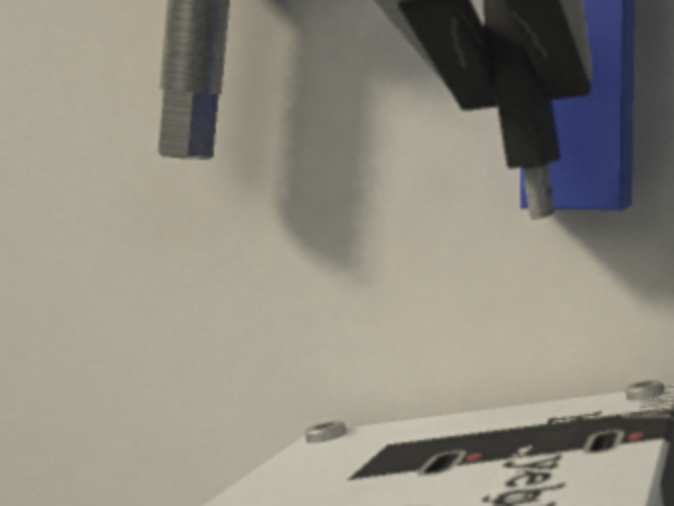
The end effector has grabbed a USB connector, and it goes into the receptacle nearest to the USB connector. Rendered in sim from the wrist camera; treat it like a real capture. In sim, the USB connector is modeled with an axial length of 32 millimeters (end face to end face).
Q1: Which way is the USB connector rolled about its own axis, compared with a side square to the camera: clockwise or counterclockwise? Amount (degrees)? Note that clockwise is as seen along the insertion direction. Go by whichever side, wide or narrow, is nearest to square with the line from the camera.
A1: 9.5 degrees clockwise
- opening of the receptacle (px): (603, 442)
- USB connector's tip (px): (543, 216)
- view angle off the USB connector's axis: 86.2 degrees
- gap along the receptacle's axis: 31.4 mm
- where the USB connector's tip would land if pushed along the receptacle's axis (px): (574, 446)
